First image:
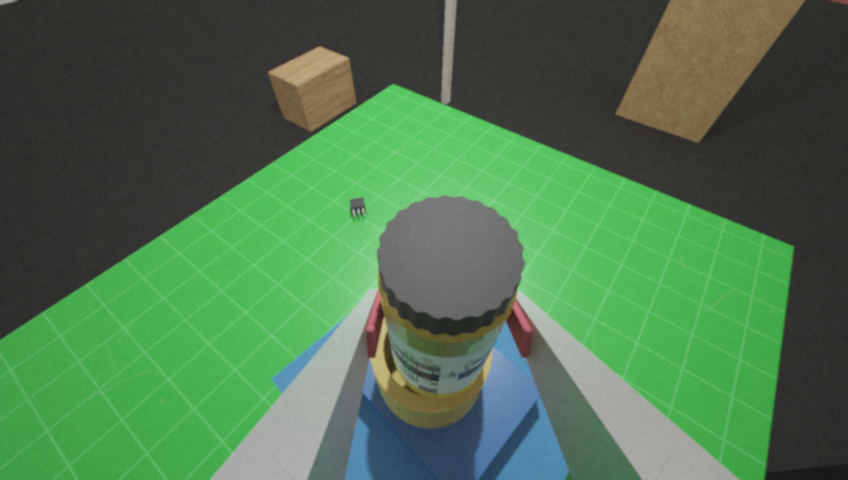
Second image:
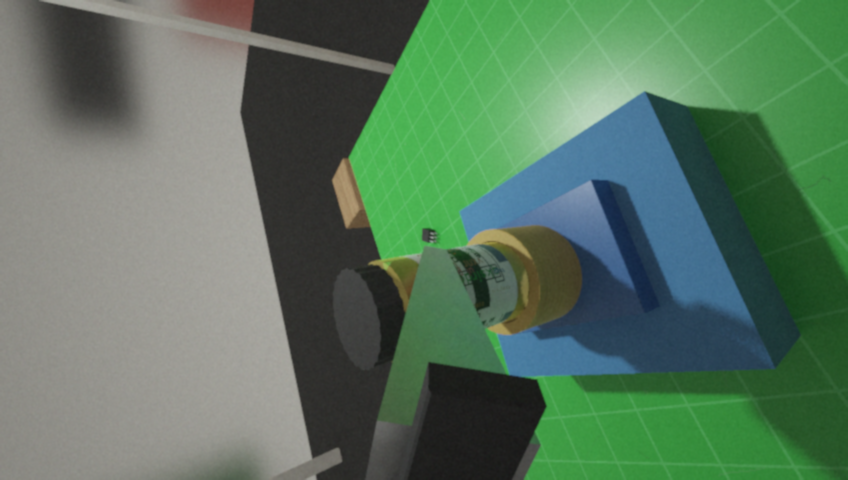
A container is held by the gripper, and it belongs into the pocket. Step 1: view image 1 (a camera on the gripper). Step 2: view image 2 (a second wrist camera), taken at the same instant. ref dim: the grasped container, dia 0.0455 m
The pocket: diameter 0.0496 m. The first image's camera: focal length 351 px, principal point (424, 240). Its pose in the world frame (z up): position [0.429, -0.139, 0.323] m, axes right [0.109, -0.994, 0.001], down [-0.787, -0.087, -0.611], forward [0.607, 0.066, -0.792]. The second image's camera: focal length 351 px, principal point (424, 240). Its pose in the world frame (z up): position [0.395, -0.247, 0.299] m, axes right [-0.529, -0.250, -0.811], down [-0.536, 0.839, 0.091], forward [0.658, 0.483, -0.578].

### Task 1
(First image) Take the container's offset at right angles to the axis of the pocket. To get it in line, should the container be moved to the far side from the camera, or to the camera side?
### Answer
To the far side from the camera, 3 mm.

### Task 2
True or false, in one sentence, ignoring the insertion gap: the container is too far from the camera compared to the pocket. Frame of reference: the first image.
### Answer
False, it is not too far from the camera.

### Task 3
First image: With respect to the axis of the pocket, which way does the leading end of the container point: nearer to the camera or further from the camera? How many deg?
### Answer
Further, 2.3°

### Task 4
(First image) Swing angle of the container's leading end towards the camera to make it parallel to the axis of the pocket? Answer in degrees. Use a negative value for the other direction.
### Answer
2.3
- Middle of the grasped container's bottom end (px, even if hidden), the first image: (438, 350)
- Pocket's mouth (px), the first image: (431, 345)
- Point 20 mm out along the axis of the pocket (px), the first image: (431, 330)
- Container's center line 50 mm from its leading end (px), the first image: (443, 309)
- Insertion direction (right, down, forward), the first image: [0.00, 0.61, 0.79]
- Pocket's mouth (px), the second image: (494, 282)
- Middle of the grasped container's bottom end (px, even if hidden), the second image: (498, 280)
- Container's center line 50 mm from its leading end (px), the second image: (431, 298)
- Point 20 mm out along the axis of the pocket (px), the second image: (470, 287)
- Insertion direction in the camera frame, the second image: [0.81, -0.09, 0.58]
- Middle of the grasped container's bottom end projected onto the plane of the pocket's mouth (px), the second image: (500, 279)
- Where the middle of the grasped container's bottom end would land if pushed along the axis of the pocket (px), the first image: (438, 352)

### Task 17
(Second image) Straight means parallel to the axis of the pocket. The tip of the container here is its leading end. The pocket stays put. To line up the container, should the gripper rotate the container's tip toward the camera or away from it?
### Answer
Rotate the tip 1.9° toward the camera.

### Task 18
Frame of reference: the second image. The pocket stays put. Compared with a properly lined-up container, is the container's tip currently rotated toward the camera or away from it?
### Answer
The tip is rotated 1.9° away from the camera.

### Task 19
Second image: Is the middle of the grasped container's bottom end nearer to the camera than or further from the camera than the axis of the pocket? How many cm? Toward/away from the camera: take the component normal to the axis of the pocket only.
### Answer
Nearer, 0.5 cm

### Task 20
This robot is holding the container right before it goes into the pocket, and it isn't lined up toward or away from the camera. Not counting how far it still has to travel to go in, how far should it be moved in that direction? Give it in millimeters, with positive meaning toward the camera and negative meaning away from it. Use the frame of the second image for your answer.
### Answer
-5 mm
